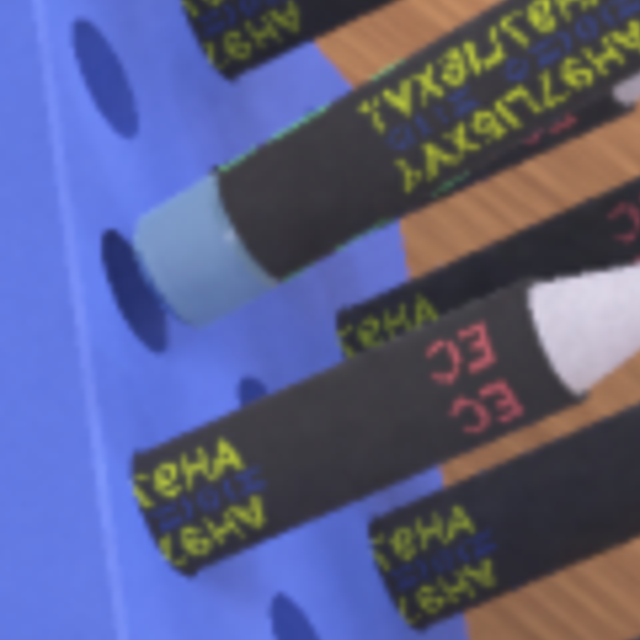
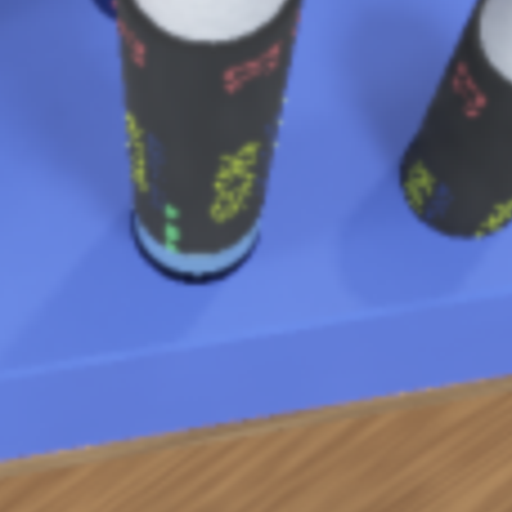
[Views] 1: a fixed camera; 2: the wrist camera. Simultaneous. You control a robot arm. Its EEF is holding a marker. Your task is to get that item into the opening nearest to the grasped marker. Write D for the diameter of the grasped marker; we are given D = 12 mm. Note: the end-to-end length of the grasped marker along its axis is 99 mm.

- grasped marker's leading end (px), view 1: (165, 277)
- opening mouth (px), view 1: (134, 291)
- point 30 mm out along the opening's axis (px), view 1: (427, 155)
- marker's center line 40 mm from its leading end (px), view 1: (537, 56)
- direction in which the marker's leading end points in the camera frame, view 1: [-0.73, 0.42, 0.54]
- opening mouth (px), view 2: (195, 222)
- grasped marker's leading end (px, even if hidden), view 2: (197, 212)
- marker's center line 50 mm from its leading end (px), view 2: (204, 80)
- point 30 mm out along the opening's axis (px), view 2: (213, 121)
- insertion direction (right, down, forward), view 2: [0.02, 0.19, 0.98]
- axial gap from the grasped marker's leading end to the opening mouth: 3 mm
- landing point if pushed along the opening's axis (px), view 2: (195, 222)
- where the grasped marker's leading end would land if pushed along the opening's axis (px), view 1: (134, 291)

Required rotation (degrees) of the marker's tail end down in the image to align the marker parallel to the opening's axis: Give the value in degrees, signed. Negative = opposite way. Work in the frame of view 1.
+6

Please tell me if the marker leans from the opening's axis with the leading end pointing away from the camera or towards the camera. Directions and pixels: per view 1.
away

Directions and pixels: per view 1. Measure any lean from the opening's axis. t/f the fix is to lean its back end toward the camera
false
